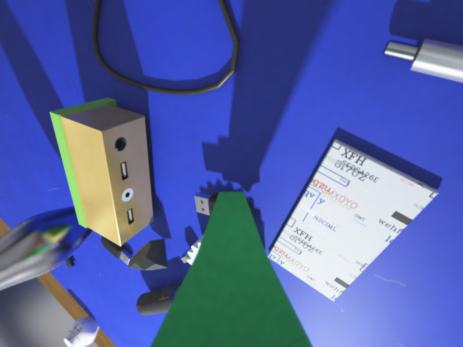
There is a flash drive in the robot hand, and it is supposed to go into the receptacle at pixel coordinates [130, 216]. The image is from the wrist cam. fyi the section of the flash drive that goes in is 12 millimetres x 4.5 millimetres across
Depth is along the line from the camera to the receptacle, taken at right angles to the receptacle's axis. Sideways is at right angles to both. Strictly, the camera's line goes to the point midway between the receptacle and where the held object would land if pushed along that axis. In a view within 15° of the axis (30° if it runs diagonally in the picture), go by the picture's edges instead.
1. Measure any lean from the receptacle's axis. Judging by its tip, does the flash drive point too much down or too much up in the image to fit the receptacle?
down
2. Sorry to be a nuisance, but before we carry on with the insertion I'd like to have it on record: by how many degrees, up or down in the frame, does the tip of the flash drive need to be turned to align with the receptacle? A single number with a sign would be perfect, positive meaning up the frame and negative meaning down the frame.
+7°
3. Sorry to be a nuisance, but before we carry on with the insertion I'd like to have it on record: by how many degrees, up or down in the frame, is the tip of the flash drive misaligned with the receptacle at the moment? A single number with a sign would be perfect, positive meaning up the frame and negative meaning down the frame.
-7°
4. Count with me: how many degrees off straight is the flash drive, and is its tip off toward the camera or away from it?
8 degrees, away from the camera.
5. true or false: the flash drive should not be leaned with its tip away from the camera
true
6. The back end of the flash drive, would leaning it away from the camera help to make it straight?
Yes
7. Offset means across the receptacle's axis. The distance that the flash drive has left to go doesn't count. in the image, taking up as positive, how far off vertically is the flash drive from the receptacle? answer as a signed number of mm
+26.9 mm
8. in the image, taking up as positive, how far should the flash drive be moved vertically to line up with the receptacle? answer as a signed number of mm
-26.9 mm
